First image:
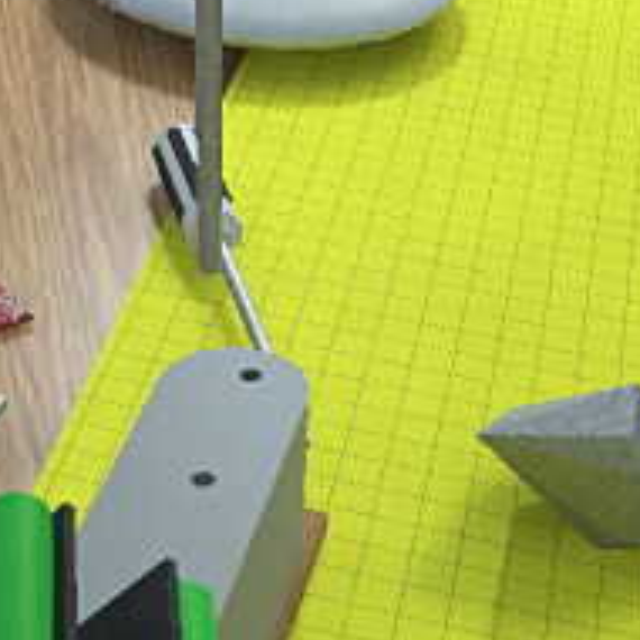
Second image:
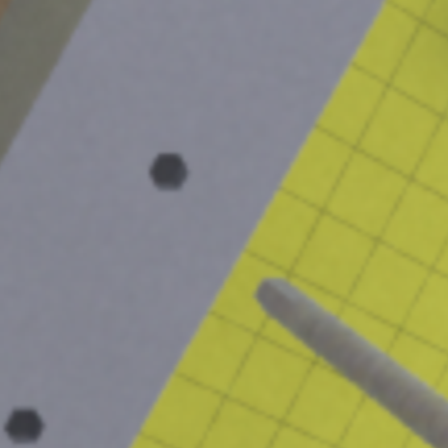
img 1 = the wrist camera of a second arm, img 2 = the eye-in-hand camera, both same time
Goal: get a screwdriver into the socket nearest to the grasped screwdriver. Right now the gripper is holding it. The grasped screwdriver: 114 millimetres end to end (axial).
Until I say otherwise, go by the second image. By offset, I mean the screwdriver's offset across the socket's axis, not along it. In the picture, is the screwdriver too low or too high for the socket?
It's too low in the picture.
